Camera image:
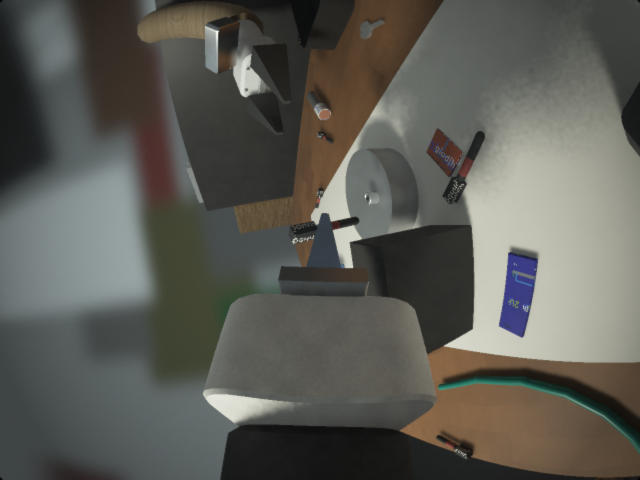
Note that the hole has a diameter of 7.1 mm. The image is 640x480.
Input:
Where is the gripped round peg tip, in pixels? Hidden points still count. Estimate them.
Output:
[358, 220]
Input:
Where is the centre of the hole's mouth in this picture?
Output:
[367, 198]
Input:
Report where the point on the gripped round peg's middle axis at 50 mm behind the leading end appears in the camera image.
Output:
[303, 232]
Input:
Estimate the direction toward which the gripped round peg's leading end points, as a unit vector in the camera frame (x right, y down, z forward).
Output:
[0.85, -0.21, 0.49]
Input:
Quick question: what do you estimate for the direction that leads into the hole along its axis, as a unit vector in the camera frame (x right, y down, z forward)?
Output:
[0.95, -0.18, 0.26]
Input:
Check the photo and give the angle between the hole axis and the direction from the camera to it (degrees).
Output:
62.3°
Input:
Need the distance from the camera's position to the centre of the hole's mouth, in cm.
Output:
23.1 cm
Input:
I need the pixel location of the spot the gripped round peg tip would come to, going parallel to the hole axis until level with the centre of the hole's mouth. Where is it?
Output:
[383, 215]
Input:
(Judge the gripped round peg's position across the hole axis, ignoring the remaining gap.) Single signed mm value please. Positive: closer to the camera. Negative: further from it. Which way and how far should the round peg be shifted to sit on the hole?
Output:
-23.7
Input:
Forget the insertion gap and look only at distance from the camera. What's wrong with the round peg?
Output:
Too close to the camera.
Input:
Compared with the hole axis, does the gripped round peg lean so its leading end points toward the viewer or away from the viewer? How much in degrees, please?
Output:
away, 14.0°
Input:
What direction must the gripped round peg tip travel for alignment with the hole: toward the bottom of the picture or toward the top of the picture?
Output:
up
